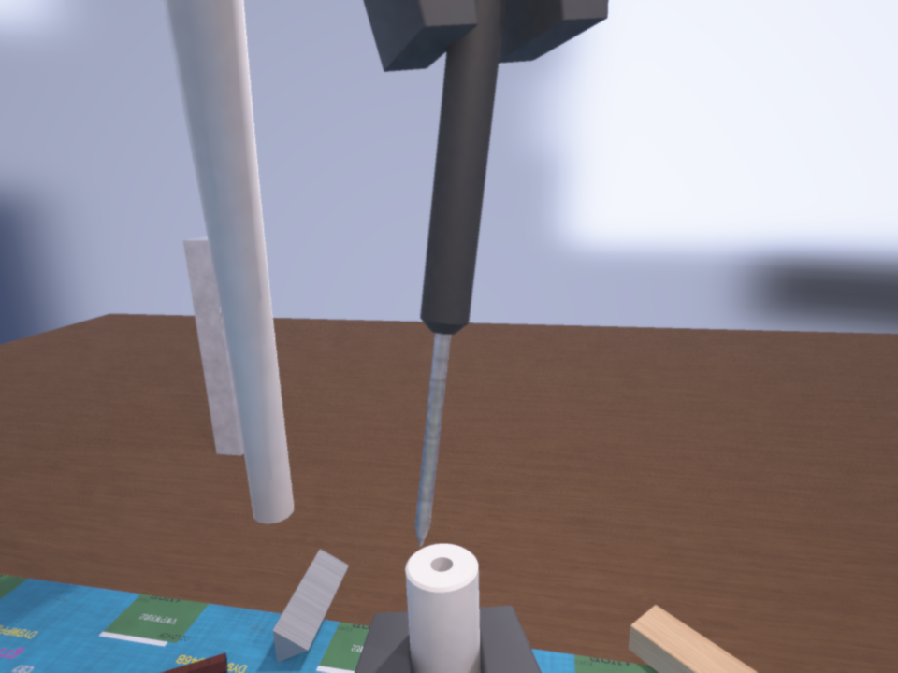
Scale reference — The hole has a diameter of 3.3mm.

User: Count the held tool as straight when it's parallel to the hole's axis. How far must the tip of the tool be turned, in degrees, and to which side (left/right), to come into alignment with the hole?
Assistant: 8 degrees, right

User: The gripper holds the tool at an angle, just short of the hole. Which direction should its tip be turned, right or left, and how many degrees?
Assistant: Right, 8 degrees

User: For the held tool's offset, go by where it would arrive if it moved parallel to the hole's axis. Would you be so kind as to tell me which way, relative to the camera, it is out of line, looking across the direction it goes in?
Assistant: Toward the camera

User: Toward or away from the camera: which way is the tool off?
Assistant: Toward the camera

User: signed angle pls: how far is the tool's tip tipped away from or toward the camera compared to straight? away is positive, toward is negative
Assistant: -3°

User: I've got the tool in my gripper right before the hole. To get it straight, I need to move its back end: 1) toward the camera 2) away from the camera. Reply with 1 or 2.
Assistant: 1

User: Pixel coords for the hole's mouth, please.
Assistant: [441, 564]

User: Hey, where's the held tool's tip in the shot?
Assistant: [420, 546]

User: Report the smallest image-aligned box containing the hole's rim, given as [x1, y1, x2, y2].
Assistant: [430, 557, 453, 572]

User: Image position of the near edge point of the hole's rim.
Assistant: [442, 571]

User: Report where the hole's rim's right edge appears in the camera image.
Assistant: [453, 563]

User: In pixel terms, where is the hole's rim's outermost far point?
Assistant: [441, 557]

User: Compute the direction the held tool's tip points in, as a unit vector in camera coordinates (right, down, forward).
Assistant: [-0.11, 0.98, 0.16]

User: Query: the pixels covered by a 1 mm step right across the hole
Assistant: 7.1

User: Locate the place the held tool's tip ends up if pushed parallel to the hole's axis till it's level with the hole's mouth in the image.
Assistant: [422, 577]

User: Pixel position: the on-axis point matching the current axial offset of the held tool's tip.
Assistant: [440, 534]
